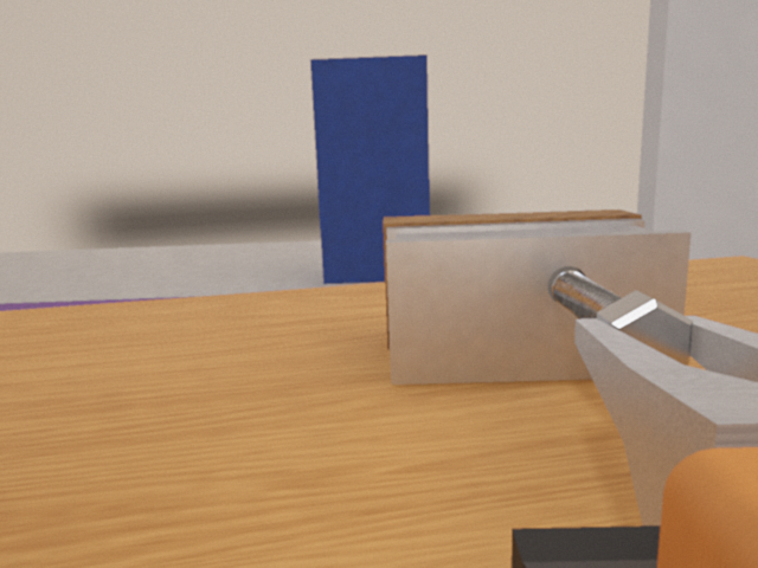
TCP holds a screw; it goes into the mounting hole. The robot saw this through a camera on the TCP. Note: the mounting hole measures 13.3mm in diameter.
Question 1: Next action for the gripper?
It's lined up and straight, so push it straight in.
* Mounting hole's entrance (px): [567, 285]
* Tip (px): [568, 287]
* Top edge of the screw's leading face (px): [569, 270]
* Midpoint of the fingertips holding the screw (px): [631, 327]
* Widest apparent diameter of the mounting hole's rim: 41 px
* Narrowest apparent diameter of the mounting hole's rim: 37 px
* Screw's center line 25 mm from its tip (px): [596, 306]
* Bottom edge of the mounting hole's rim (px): [566, 304]
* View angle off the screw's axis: 22 degrees
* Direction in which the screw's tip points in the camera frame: [0.00, -0.22, 0.98]
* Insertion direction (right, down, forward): [0.02, -0.22, 0.97]
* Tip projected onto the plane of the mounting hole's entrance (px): [567, 286]
